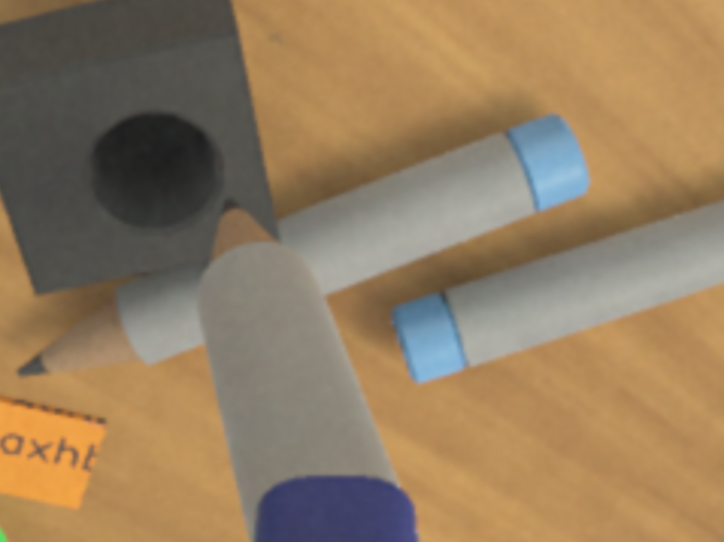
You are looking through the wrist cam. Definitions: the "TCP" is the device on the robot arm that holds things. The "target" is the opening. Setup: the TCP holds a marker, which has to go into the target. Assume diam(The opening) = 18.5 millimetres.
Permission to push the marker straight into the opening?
Not yet. Tilt the marker's back end 4° left, pivoting on its leading end. Move the marker 10 mm left and 4 mm closer to the camera. Then push it straight in.
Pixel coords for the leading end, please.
[229, 202]
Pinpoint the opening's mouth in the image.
[153, 175]
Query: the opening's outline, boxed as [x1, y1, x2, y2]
[88, 115, 218, 231]
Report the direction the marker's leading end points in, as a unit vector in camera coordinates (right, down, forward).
[-0.22, -0.58, 0.78]
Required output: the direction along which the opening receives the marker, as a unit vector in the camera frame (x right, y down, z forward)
[-0.16, -0.58, 0.80]
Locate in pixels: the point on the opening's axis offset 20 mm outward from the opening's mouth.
[155, 246]
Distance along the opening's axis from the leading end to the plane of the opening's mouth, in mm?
2 mm
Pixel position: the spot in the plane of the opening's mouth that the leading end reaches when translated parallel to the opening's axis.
[228, 196]
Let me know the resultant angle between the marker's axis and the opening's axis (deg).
4°
